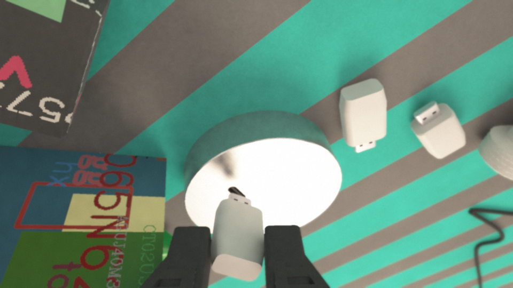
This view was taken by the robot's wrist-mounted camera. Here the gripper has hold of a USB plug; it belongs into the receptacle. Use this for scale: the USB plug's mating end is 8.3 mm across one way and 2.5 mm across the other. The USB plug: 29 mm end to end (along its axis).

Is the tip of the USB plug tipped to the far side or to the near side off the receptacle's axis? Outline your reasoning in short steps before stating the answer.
If it were straight, the USB plug would be seen about 54° from end-on
It's seen about 38° from end-on
Its rear end leans 54 - 38 = 16° to the near side, so its tip points to the far side
So: Far side

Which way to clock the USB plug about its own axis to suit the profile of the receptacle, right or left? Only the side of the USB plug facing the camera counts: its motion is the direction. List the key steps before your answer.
Across its tip, its midline runs from x=228, y=194 to x=251, y=202
Matched to the receptacle, that would run from x=233, y=189 to x=246, y=206
So it's rolled about 36° left
So: Right

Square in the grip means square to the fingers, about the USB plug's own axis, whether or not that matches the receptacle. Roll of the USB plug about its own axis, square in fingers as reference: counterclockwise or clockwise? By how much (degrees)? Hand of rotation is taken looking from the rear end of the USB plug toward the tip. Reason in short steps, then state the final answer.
Across its tip, its midline runs from x=228, y=194 to x=251, y=202
Square in the fingers, that would run from x=227, y=198 to x=252, y=198
So it's rolled about 24° clockwise
So: 24° clockwise

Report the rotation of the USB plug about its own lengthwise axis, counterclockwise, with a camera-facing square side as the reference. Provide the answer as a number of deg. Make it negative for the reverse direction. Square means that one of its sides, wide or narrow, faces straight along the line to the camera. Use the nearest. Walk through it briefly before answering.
Across its tip, its midline runs from x=228, y=194 to x=251, y=202
Square to the camera, that would run from x=227, y=197 to x=252, y=198
So it's rolled about 20° clockwise
So: -20

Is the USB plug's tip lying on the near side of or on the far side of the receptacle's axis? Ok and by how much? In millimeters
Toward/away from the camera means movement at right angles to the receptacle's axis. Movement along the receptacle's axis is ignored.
2.2 mm to the near side

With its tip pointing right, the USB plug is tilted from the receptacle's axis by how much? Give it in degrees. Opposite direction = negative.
7

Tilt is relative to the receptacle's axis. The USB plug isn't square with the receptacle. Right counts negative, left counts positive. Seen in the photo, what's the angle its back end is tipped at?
7°
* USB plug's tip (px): x=239, y=198
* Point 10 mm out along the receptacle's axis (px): x=240, y=217
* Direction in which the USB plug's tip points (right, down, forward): [-0.02, -0.48, 0.88]
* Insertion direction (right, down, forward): [-0.17, -0.68, 0.71]
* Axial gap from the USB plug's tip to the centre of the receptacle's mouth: 3.9 mm
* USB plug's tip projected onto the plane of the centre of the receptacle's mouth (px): x=238, y=189
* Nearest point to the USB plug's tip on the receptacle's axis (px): x=238, y=202
